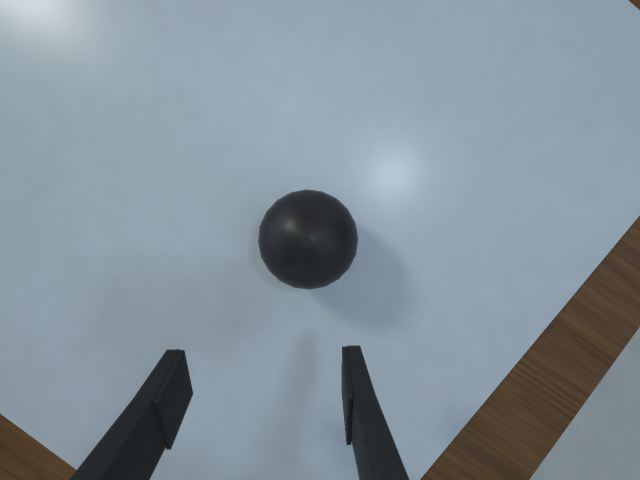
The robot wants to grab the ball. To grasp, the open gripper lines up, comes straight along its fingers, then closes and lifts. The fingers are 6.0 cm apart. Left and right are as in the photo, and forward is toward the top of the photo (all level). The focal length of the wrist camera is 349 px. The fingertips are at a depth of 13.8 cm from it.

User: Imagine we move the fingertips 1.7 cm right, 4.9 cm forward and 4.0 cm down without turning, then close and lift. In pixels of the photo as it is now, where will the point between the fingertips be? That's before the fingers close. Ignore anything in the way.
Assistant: (310, 240)

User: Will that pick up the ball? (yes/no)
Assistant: yes

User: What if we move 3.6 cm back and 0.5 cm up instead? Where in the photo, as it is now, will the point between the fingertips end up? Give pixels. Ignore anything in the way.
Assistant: (264, 466)

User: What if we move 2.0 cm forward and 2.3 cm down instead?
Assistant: (272, 306)
